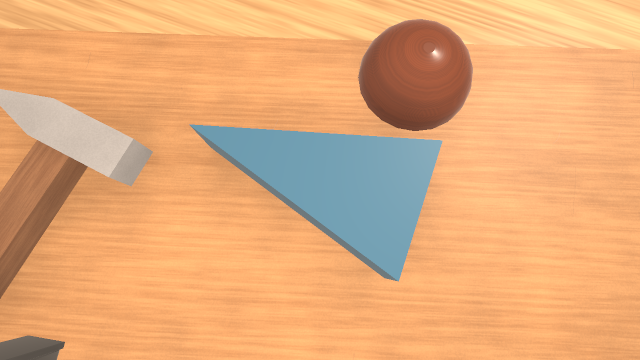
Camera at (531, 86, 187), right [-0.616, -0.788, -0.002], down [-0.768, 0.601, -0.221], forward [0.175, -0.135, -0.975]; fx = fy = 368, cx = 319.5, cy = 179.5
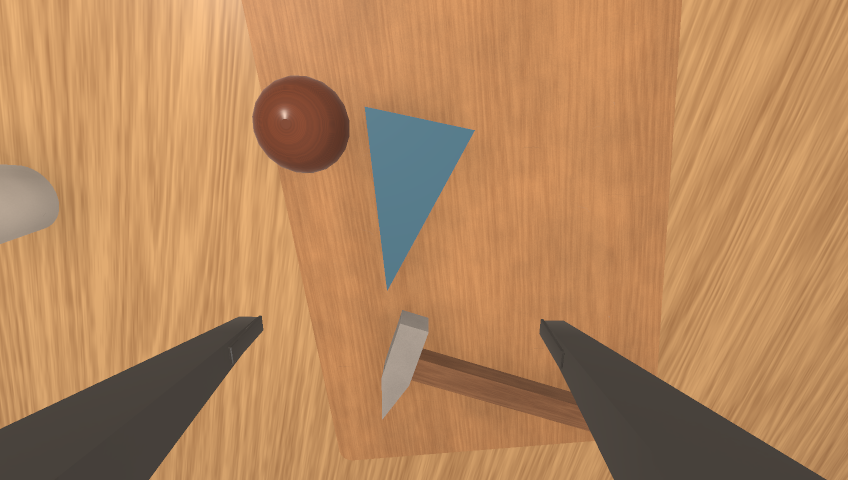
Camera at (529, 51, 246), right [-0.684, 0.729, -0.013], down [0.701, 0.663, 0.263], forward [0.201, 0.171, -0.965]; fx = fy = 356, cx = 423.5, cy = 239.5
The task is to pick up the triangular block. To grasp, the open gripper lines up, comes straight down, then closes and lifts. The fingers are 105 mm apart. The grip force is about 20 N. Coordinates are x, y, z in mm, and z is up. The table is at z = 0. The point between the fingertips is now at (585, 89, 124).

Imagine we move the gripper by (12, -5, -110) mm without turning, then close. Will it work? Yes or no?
Yes

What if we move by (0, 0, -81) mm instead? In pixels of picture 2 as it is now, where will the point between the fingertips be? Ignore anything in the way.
(411, 258)

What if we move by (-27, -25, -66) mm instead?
(409, 201)

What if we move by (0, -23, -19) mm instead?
(362, 268)

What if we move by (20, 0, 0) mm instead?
(366, 358)

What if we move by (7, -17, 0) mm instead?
(353, 307)

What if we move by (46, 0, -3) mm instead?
(325, 394)

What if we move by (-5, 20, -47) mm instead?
(443, 298)

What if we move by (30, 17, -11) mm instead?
(384, 382)
